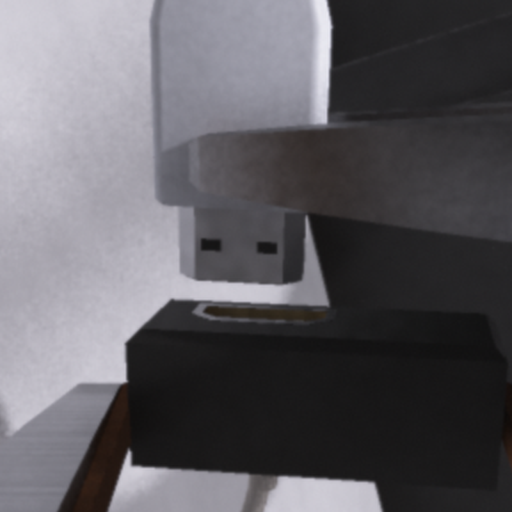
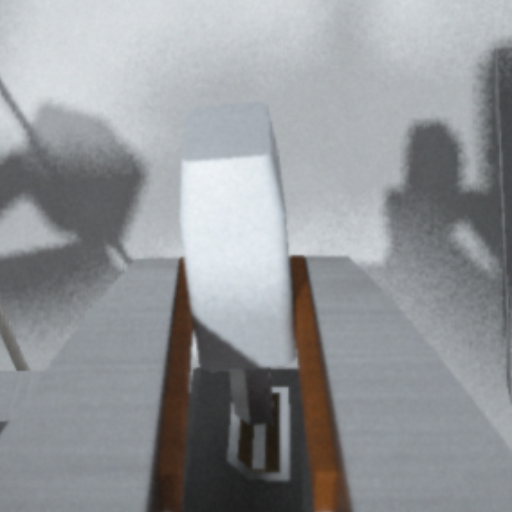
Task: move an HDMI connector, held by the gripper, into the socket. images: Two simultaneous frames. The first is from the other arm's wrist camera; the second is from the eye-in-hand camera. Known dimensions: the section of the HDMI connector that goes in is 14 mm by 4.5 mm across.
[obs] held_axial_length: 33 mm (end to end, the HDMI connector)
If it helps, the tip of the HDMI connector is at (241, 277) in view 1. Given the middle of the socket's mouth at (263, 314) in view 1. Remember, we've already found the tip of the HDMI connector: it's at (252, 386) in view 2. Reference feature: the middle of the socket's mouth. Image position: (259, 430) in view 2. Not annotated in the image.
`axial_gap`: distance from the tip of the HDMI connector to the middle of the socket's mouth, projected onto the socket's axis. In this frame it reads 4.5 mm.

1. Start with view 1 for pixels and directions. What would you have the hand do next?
Swing the HDMI connector's back end 5° away from the camera, pivoting on its tip. Turn it 3° clockwise, as seen from its back end. Shift the HDMI connector 3 mm right. Then guide it straight in.
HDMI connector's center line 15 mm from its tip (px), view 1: (242, 144)
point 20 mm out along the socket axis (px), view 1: (263, 137)
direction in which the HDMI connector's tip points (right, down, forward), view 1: [-0.04, 0.92, 0.38]
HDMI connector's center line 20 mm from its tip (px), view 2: (238, 241)
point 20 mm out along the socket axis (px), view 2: (259, 285)
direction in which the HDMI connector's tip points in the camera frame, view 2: [0.10, 0.89, 0.45]
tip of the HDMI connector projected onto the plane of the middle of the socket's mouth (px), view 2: (253, 416)
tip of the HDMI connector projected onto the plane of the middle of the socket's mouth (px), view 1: (241, 315)
